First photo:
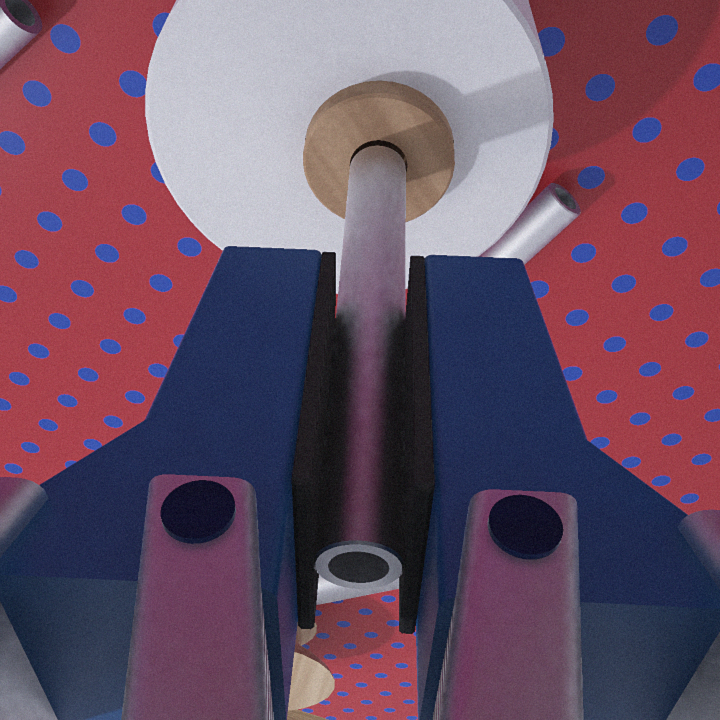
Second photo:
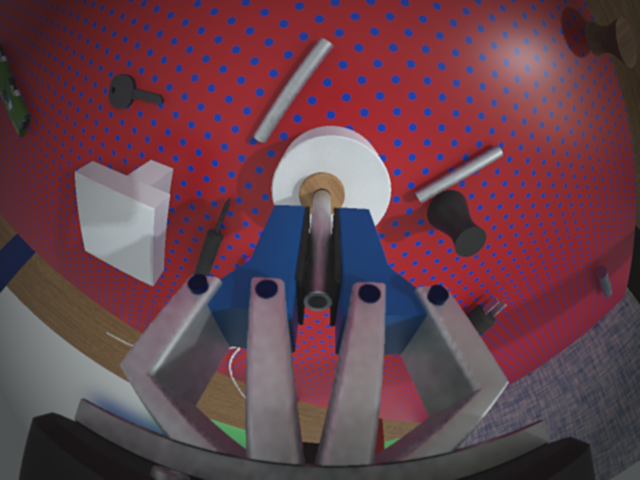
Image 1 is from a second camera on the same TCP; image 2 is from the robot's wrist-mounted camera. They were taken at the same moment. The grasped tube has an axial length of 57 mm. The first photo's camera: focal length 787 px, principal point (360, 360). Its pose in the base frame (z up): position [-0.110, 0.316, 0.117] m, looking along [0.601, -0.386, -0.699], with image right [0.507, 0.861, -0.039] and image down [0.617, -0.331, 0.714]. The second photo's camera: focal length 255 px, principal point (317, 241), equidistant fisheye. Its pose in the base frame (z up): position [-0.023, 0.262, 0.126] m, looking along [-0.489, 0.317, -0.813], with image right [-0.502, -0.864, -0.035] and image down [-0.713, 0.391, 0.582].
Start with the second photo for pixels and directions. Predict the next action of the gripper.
It's lined up and straight, so slide it straight in.
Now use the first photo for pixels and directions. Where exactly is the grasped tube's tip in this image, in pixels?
(377, 170)
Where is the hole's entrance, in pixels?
(378, 166)
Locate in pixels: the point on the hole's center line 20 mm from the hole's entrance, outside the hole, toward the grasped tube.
(374, 262)
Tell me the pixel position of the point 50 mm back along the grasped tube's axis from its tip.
(362, 492)
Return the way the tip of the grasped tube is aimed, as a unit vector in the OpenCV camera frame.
[0.04, -0.71, 0.70]
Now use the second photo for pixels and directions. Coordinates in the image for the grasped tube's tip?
(322, 197)
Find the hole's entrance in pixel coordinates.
(321, 196)
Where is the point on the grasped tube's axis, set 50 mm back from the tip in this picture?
(318, 281)
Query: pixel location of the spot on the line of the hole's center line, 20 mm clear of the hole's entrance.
(320, 220)
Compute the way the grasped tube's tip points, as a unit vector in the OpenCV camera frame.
[0.03, -0.58, 0.81]
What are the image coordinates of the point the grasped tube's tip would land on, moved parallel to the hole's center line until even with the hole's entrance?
(322, 196)
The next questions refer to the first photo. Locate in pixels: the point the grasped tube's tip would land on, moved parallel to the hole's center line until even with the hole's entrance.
(377, 166)
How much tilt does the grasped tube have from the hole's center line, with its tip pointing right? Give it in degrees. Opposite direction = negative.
0
